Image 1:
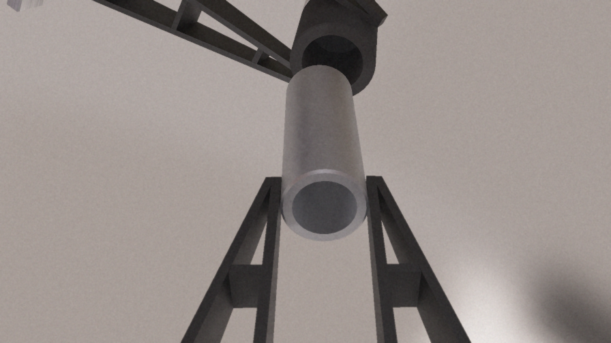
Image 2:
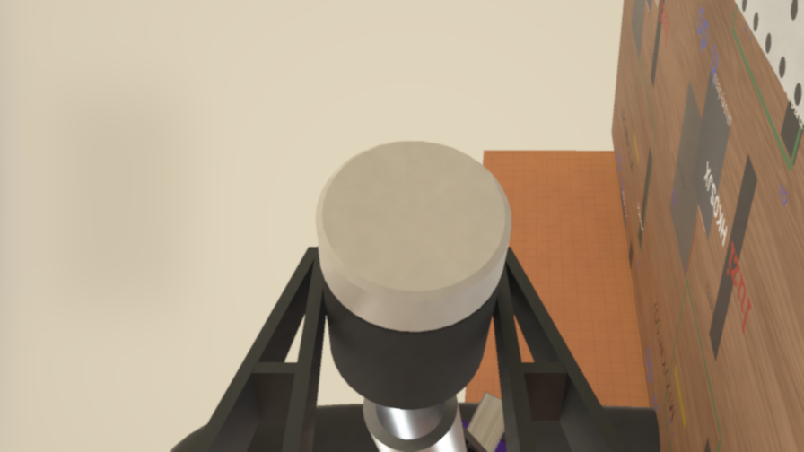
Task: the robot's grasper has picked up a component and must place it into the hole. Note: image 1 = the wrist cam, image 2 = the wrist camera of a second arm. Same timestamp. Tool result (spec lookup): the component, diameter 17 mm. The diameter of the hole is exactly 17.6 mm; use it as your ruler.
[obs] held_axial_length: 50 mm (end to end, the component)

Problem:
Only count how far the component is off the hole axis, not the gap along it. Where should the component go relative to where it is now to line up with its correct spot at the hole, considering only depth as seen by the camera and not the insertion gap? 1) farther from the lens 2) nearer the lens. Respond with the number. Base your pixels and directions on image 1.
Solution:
1

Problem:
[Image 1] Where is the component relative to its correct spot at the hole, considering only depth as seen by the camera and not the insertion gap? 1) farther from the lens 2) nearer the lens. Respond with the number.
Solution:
2

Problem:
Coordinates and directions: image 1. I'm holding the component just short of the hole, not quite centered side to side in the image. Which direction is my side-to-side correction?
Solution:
Rightward.

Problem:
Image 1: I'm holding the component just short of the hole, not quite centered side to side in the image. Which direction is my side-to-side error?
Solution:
Leftward.

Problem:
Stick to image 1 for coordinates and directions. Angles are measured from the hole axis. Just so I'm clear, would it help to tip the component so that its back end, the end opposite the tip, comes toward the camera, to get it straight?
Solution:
No

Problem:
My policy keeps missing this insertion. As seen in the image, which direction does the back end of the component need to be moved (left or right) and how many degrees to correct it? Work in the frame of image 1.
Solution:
Left, 6 degrees

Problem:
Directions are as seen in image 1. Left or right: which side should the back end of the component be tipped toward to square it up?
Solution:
Left
